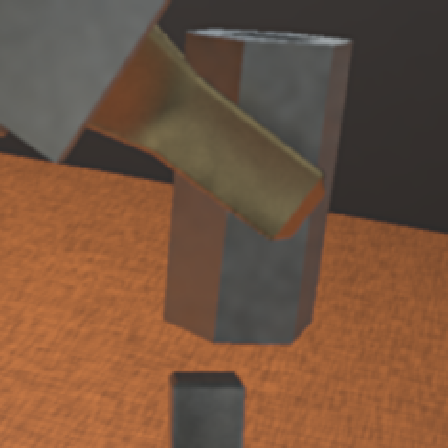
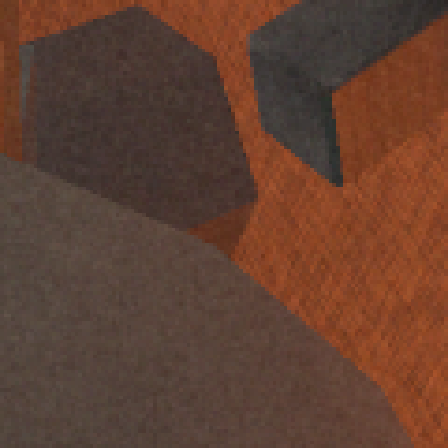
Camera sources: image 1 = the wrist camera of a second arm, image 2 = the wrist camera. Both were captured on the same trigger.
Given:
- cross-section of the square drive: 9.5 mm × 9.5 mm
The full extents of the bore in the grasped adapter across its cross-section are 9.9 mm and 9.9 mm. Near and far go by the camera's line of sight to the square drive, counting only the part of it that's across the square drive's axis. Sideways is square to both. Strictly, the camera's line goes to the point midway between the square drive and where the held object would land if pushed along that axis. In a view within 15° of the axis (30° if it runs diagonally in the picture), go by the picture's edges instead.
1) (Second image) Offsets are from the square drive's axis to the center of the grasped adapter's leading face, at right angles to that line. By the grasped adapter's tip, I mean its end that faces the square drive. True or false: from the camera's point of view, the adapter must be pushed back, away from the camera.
False
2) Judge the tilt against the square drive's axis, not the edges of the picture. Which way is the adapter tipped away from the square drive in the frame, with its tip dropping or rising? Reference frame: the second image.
dropping
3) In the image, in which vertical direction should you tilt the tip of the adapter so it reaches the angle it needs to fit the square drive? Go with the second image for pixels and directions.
Up
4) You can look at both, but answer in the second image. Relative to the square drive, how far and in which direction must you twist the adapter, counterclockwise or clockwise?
Twist it 24° counterclockwise.
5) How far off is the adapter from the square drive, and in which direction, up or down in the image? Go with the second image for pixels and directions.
2.9 mm up
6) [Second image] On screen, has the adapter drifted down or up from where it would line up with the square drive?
Up
